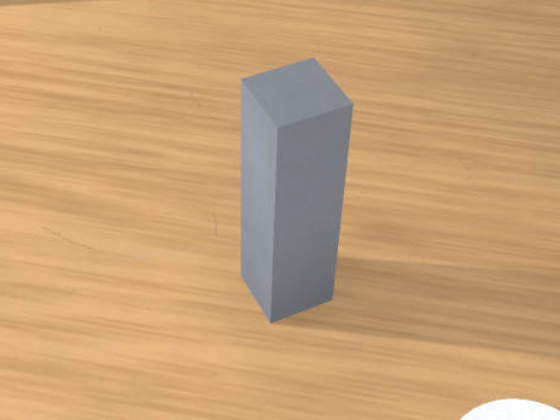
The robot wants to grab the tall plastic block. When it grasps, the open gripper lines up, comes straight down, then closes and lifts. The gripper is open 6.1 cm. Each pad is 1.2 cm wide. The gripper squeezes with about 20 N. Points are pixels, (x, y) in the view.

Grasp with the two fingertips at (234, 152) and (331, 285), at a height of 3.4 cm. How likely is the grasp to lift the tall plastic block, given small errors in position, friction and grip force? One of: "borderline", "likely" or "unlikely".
likely
